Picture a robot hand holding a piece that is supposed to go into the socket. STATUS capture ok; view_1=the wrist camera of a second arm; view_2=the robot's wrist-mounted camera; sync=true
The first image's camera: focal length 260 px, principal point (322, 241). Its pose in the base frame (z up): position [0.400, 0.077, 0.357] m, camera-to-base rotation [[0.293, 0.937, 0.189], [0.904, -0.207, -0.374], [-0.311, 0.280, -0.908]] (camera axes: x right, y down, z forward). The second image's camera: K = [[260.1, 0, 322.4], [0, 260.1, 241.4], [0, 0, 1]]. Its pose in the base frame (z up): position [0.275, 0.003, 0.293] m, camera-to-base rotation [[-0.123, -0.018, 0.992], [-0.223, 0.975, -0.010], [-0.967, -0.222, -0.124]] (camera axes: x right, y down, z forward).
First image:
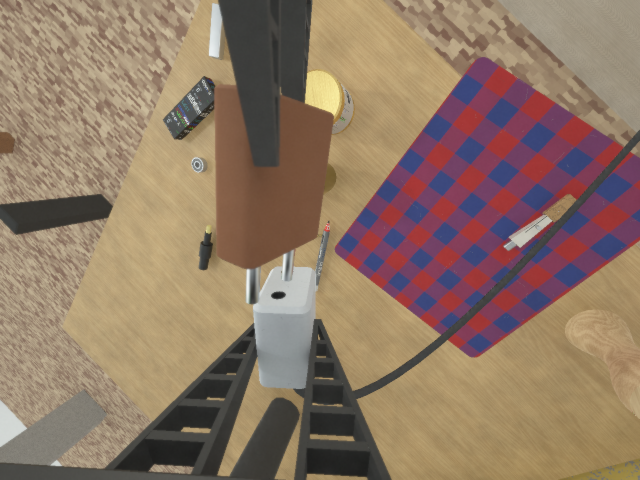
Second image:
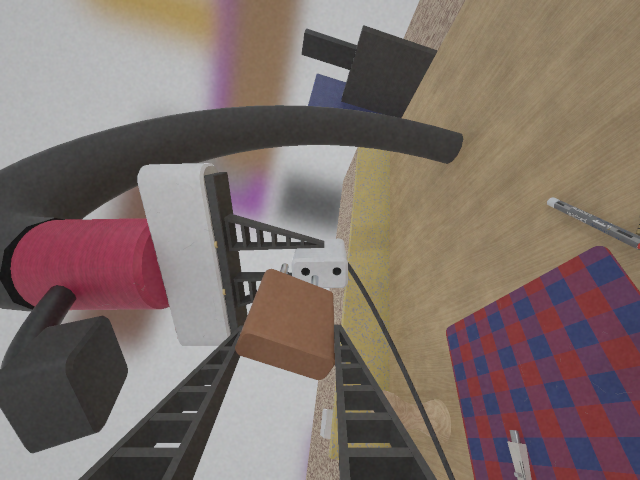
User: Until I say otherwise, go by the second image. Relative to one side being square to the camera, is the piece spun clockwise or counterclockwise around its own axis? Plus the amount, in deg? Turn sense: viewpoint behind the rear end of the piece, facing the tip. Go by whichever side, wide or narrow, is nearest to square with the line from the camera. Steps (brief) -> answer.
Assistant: Across its tip, its midline runs from (282, 264) to (318, 278)
Square to the camera, that would run from (280, 268) to (319, 274)
So it's rolled about 14° clockwise
Answer: 14 degrees clockwise
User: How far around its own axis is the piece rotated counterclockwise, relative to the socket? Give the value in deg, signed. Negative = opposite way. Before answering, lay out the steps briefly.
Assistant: Across its tip, its midline runs from (282, 264) to (318, 278)
Matched to the socket, that would run from (280, 271) to (319, 271)
So it's rolled about 26° clockwise
Answer: -26
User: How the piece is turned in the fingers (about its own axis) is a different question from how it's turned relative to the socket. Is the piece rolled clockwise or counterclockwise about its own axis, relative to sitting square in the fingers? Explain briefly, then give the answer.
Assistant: Across its tip, its midline runs from (282, 264) to (318, 278)
Square in the fingers, that would run from (280, 271) to (319, 271)
So it's rolled about 26° clockwise
Answer: clockwise
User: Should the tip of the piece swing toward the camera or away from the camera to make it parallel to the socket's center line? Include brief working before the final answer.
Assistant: Tip at (300, 271)
50 mm back along its center line: (289, 337)
If it were straight, that would be at (288, 326)
The difference has a component of 11.9 px away from the camera
At about 1.98 px/mm, that's 11.9 / 1.98 = 6.0 mm
Its rear end leans asin(6.0 / 50) = 7° that way, so its tip points toward the camera
Answer: away
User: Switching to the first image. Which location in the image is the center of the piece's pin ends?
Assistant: (270, 289)
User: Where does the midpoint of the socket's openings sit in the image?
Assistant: (283, 282)
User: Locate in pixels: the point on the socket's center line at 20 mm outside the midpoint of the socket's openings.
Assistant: (281, 236)
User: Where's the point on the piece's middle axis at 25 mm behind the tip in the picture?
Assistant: (275, 223)
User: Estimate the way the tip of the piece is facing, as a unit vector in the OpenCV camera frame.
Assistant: [-0.14, 0.92, 0.36]
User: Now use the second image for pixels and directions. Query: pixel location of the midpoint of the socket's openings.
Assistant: (321, 271)
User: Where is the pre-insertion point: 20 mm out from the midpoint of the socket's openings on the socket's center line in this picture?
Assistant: (320, 288)
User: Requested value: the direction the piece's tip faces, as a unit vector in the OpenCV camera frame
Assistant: [0.02, -0.45, 0.89]
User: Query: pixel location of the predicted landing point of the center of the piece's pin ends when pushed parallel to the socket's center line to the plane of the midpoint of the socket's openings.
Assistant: (301, 268)
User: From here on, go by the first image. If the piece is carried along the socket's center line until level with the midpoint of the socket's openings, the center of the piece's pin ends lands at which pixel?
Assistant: (271, 299)
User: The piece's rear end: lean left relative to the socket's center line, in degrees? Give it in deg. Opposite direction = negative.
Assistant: -7
